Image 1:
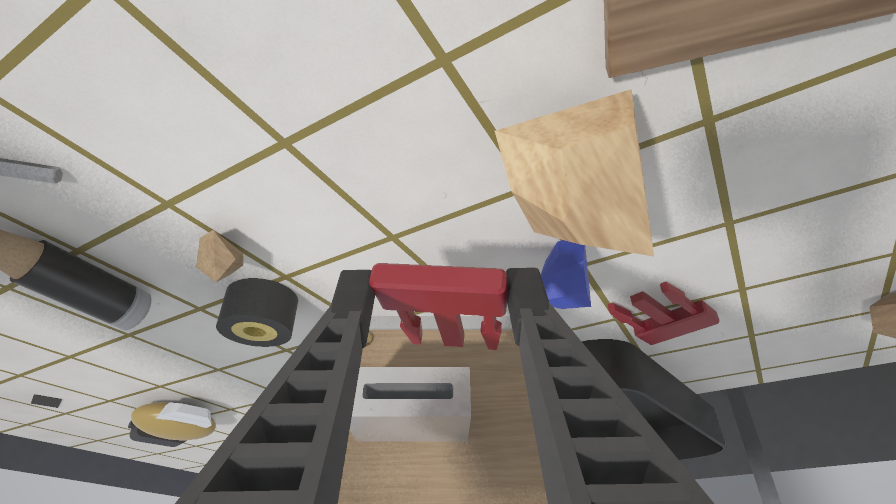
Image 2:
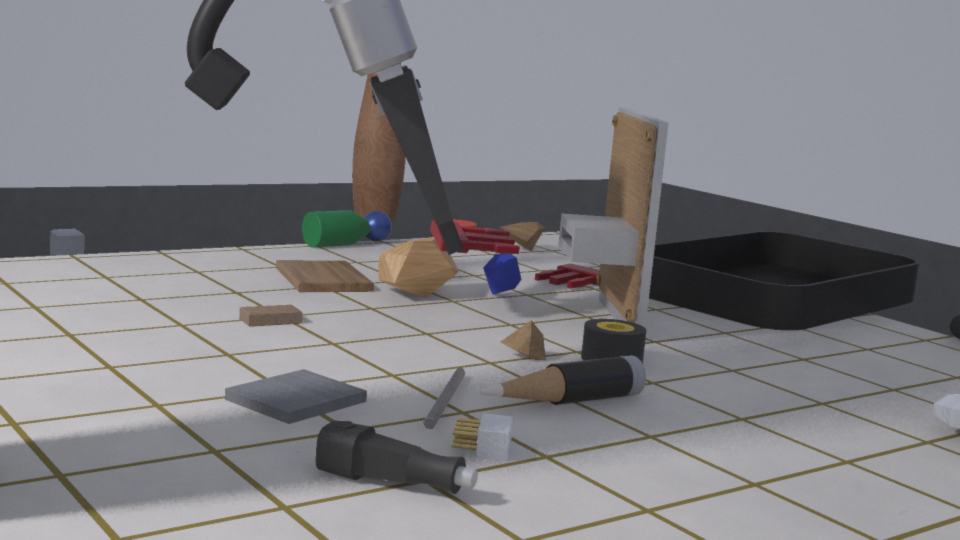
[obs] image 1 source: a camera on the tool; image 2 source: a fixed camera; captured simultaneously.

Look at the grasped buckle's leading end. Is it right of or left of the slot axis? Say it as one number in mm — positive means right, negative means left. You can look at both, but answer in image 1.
17.7
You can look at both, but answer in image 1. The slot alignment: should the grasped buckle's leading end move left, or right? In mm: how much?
Left, 17.7 mm
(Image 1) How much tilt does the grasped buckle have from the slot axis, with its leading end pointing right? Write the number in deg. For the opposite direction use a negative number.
7
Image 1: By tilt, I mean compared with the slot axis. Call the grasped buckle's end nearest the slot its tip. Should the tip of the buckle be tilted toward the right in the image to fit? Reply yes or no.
no
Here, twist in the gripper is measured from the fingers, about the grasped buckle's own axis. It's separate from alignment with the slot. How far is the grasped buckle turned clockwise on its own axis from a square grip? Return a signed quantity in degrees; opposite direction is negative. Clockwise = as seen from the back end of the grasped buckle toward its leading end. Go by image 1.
8
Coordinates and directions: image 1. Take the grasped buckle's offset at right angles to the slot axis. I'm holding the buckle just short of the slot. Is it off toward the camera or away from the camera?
It's off away from the camera.
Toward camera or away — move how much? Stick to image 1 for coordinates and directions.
6.9 mm toward the camera.
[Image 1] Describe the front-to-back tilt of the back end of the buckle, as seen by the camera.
Leaning toward the camera
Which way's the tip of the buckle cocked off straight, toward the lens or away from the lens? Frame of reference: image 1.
Away
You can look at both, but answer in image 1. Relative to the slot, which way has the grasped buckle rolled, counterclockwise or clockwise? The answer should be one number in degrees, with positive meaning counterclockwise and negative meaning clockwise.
-7
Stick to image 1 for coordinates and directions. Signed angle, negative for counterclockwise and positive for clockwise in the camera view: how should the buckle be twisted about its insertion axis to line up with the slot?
-7°
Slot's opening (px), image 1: x=408, y=391
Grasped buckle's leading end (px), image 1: x=454, y=340
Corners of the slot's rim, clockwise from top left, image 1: x=363, y=383, x=453, y=383, x=453, y=399, x=362, y=399
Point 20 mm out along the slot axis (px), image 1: x=404, y=371
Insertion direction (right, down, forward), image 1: [-0.01, 0.57, 0.82]
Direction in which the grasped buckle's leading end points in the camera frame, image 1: [0.12, 0.52, 0.85]
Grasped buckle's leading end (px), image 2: x=513, y=242
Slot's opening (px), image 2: x=566, y=237
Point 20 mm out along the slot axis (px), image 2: x=531, y=234
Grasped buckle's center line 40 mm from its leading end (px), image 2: x=446, y=236
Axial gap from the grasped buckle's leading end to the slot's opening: 27.4 mm
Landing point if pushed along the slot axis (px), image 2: x=560, y=245
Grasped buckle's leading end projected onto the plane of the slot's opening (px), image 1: x=453, y=370
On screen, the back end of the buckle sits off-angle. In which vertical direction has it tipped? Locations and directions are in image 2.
Up
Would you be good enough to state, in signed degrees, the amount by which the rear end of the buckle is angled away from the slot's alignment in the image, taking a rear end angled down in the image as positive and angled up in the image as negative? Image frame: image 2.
-2°
